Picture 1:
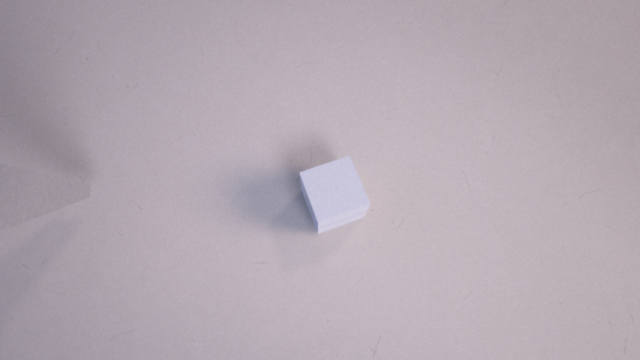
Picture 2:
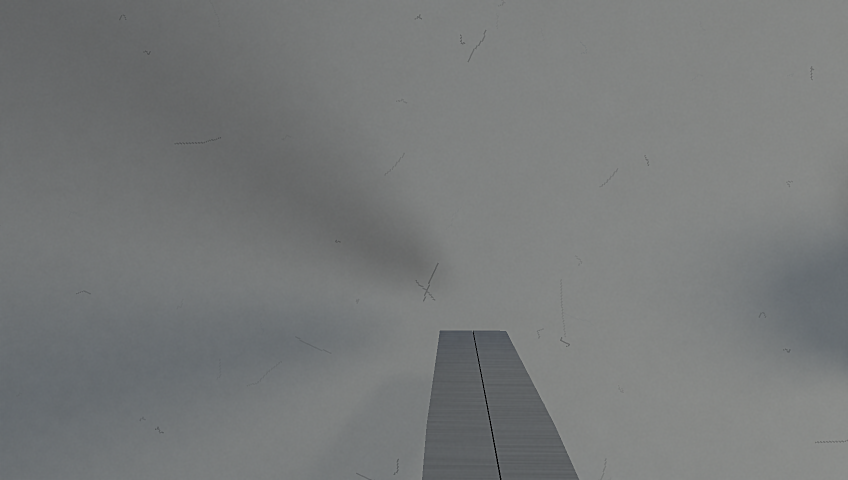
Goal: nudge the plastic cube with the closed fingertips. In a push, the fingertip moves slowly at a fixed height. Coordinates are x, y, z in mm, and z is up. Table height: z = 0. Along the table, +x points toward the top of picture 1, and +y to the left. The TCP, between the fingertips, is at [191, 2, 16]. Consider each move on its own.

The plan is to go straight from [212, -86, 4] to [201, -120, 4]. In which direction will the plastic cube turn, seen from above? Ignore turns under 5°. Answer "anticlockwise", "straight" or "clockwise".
clockwise

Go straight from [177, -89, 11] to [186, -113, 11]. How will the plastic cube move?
It slides along with almost no turn.

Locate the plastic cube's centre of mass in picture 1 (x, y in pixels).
[333, 196]

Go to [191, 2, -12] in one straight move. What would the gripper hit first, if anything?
The table

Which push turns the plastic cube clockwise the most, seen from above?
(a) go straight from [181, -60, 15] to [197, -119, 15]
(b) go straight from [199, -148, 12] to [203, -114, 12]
(a)

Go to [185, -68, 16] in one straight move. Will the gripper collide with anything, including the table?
No.

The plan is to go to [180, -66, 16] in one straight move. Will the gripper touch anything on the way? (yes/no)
no
